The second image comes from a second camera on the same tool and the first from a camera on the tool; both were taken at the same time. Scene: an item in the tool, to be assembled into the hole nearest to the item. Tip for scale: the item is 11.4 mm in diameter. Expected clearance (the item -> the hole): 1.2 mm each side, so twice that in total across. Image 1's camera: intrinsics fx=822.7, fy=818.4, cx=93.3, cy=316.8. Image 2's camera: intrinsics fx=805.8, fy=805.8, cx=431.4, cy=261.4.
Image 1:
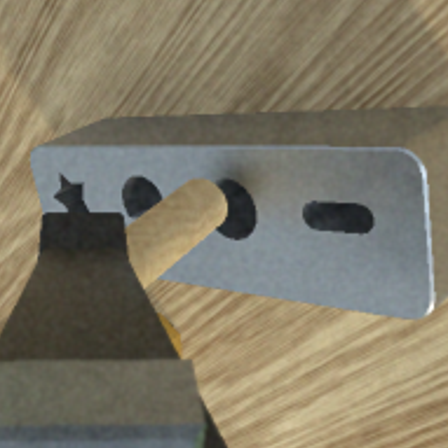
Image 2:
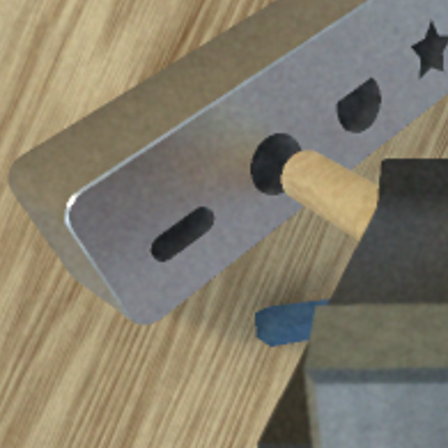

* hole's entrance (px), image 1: x=229, y=209
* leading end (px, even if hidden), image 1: x=206, y=200
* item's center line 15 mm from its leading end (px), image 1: x=168, y=230
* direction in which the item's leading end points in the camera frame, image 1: [0.59, -0.49, 0.64]
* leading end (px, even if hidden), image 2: x=301, y=173
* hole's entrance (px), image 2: x=277, y=164
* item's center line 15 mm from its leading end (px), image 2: x=338, y=195
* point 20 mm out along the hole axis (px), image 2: x=337, y=189
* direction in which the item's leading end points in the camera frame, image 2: [-0.61, -0.37, 0.70]
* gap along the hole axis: 4 mm
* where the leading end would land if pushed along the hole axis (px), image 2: x=291, y=169
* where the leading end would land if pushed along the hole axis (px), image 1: x=217, y=194
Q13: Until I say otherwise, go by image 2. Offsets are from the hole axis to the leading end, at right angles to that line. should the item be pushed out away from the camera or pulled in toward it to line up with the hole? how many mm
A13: pulled in toward the camera, 4 mm
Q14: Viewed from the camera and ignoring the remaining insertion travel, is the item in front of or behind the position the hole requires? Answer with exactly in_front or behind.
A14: behind
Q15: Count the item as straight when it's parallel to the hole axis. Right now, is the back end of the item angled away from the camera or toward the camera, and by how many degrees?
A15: Toward the camera, 8 degrees
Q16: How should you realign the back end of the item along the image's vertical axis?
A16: Tilt it up
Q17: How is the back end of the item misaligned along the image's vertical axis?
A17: Tilted down
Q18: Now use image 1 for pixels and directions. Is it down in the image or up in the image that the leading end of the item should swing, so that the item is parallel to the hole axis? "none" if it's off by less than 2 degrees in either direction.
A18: down
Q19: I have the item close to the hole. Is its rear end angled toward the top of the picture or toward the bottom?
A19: Bottom
